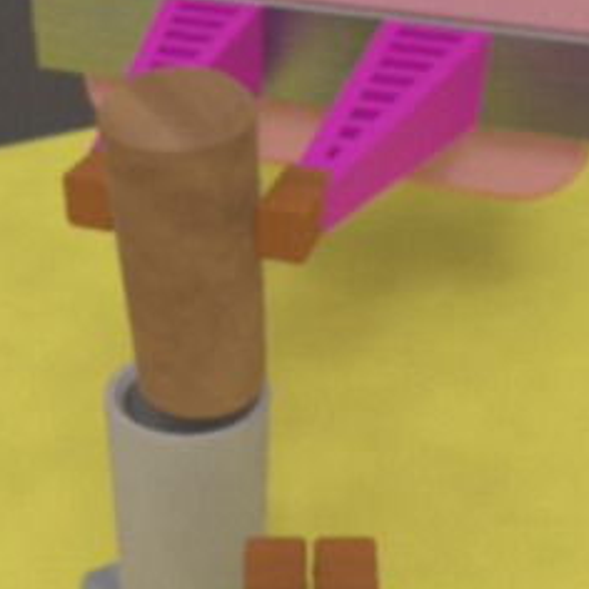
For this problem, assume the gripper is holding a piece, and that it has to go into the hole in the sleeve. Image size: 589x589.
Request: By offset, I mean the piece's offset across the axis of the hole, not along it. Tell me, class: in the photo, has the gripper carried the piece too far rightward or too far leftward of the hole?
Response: It has carried it too far rightward.
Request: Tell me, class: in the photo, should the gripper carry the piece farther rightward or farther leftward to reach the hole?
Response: It should carry it farther leftward.
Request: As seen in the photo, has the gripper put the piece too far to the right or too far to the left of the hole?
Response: It has put it too far to the right.
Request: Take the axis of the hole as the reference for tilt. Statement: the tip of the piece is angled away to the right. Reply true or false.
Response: true
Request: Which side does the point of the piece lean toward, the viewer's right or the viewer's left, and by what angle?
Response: The viewer's right, 4°
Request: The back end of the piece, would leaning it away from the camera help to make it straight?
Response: Yes
